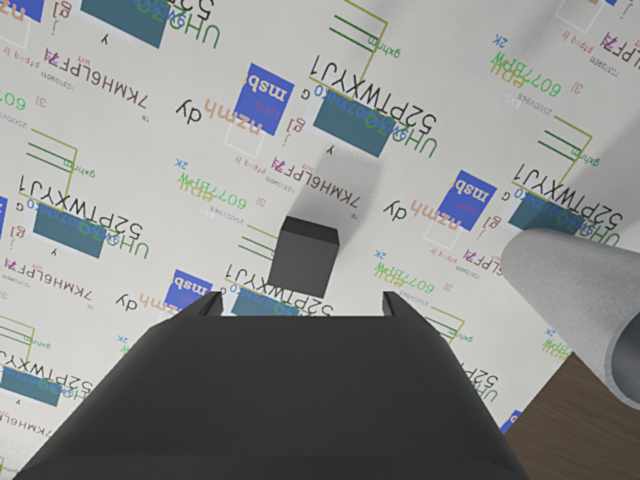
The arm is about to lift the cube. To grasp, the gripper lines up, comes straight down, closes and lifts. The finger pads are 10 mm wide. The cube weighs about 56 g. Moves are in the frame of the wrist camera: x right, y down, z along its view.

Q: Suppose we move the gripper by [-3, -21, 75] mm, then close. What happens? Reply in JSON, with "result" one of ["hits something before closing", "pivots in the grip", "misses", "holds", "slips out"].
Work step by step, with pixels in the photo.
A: Open fingertips: [249, 252] and [358, 252]
Their height above the table: 15 mm
Way in: clear.
The fingers overlap it by 25 mm from their tips.
Width at the pads: 43 mm
Once gripped, the pads press on it about 15° from head-on.
Weight: about 56 g
Center of mass: [304, 255], 1 mm horizontally from the middle of where it's gripped
The pads can hold that.
Answer: {"result": "holds"}

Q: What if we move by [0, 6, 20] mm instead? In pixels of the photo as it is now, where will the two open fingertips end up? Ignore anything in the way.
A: [233, 303] and [375, 303]

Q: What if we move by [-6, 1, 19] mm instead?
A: [222, 295] and [365, 295]

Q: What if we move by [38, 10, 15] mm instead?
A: [300, 312] and [446, 312]

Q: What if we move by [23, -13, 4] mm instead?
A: [270, 273] and [426, 273]

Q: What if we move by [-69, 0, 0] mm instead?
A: [84, 299] and [242, 299]

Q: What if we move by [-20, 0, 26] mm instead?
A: [201, 291] and [338, 291]

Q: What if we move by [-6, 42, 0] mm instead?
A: [211, 383] and [370, 384]

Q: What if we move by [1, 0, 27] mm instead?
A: [238, 291] and [375, 291]
